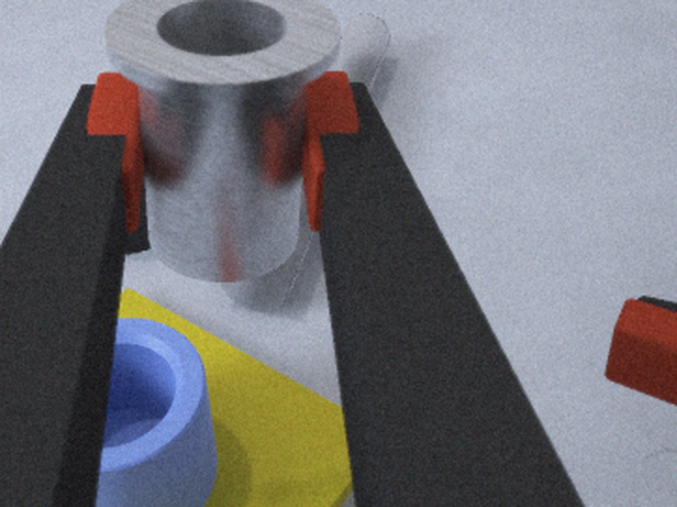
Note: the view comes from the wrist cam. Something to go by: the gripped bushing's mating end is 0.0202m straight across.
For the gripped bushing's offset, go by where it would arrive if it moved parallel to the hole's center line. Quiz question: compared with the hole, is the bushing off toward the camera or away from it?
Toward it
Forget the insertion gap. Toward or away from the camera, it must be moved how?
Away from the camera
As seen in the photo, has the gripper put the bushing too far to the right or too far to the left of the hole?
It has put it too far to the right.
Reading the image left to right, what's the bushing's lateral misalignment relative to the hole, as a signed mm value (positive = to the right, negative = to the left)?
+20.2 mm
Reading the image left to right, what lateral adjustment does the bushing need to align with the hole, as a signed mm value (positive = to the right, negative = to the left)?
-20.2 mm
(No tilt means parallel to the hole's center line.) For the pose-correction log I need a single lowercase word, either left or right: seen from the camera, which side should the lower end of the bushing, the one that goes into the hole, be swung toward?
right
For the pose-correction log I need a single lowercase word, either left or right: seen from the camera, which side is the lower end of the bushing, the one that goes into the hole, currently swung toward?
left
